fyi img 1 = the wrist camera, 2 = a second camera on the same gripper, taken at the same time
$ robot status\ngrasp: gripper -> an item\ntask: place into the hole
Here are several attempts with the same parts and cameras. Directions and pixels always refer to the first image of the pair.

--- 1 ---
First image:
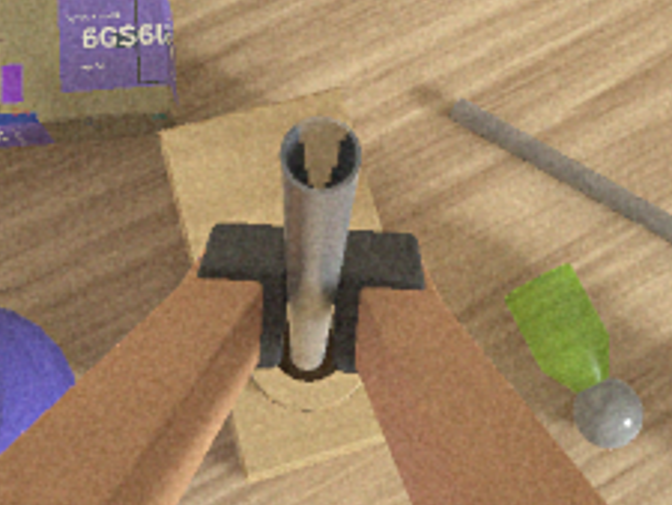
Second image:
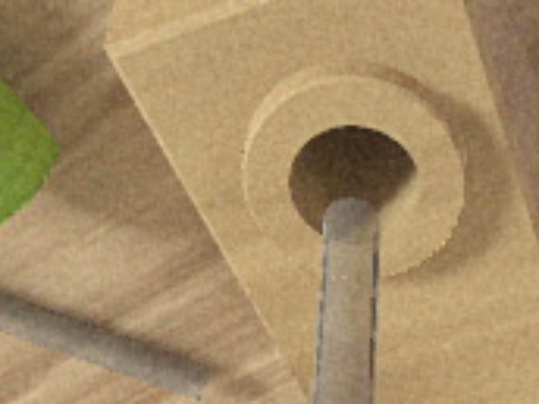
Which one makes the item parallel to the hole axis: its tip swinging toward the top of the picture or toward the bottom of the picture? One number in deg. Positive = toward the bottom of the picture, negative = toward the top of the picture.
0

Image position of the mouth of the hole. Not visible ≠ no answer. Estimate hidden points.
(309, 342)

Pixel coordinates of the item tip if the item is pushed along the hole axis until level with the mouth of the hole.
(307, 359)

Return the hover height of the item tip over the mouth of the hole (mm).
10

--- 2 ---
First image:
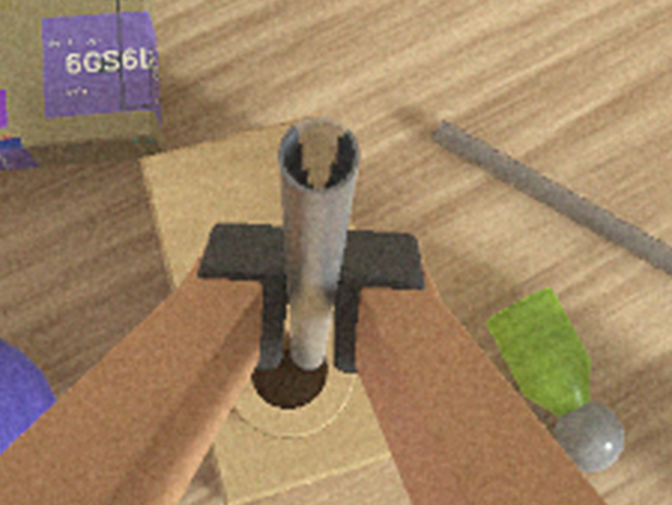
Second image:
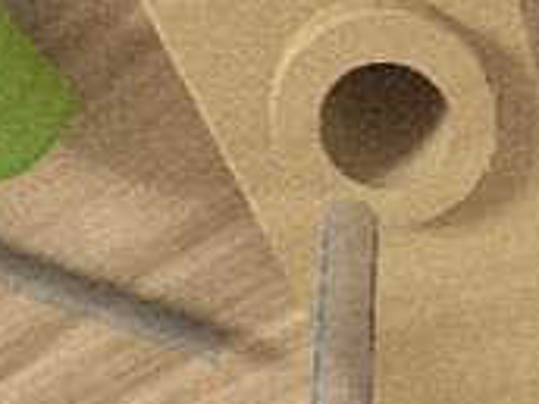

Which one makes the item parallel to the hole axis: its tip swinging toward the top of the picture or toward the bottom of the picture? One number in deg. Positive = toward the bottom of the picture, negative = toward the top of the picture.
0

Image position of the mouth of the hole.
(289, 369)

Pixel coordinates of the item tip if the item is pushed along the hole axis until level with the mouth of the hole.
(307, 361)

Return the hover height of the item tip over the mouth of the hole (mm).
13

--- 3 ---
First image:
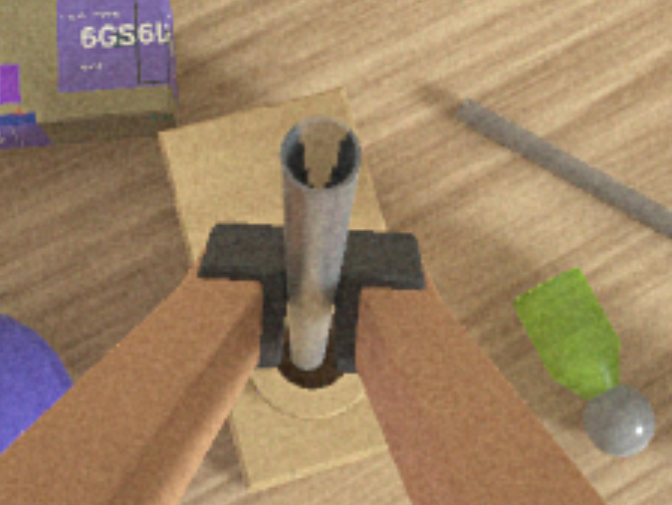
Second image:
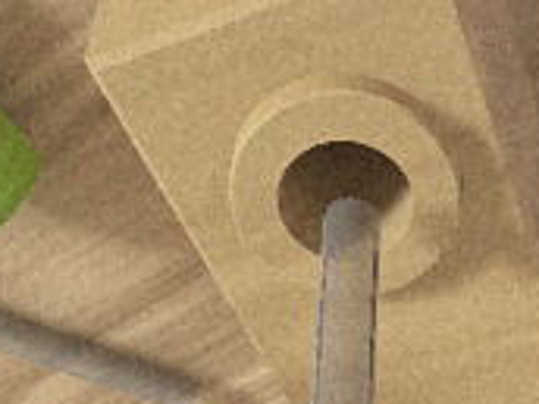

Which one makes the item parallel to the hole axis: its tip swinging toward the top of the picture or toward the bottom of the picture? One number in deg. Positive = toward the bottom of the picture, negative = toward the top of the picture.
0

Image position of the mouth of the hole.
(313, 348)

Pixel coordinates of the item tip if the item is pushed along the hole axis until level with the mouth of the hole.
(307, 356)

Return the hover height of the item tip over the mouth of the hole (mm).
5

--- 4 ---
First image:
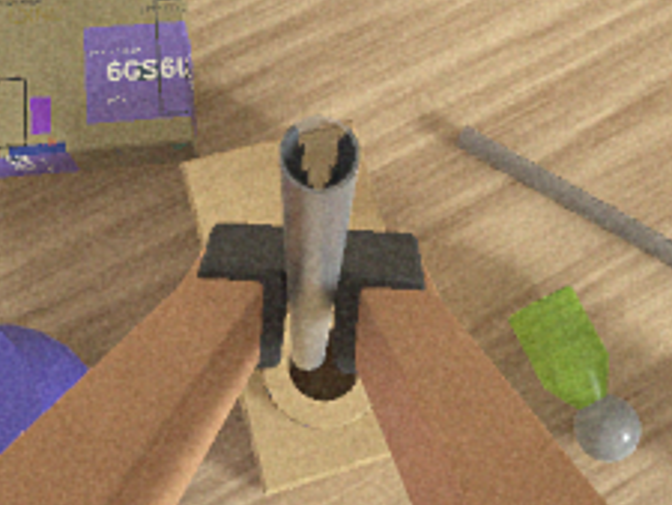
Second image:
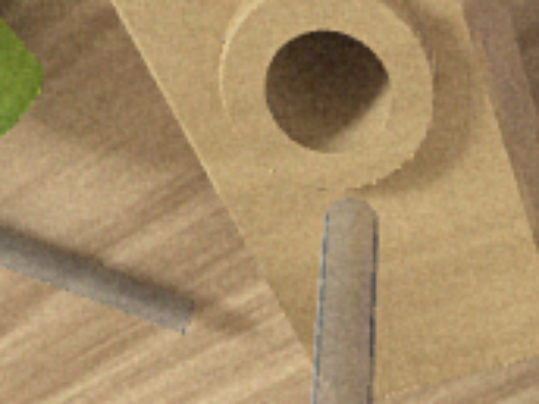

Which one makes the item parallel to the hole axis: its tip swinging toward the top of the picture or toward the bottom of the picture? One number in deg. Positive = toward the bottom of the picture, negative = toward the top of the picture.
0

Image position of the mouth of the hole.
(325, 363)

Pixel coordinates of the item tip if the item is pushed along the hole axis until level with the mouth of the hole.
(307, 367)

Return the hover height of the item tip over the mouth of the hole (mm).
23
